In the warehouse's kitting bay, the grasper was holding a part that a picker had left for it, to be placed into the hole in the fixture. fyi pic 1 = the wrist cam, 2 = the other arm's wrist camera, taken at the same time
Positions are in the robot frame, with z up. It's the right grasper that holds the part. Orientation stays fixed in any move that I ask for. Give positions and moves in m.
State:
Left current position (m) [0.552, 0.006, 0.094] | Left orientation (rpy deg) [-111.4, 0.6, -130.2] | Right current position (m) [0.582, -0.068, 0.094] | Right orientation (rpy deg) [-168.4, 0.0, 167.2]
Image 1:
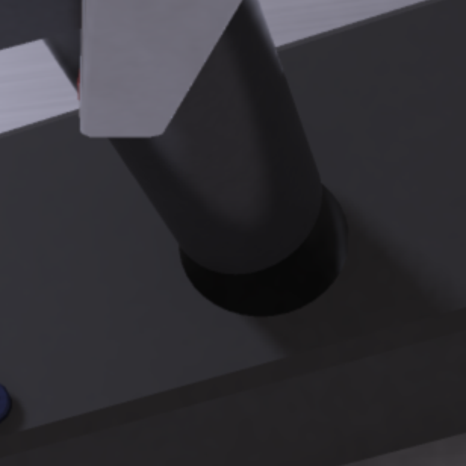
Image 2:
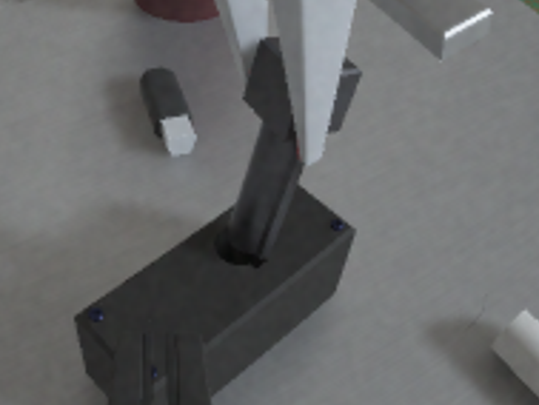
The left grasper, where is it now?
[0.552, 0.006, 0.094]
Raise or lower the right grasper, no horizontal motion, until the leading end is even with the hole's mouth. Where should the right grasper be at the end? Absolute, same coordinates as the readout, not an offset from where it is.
[0.582, -0.068, 0.089]
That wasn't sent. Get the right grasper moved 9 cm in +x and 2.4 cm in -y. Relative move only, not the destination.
[0.090, -0.024, 0.000]
